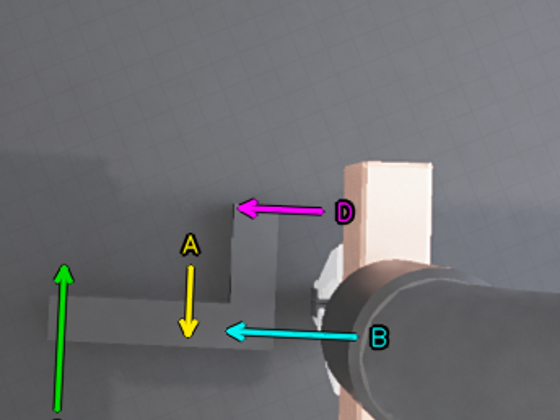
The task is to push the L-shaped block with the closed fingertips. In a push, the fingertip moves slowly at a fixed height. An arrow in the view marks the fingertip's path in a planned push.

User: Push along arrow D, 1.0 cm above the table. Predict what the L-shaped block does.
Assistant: It slides, and turns counterclockwise by about 20° (seen from above).
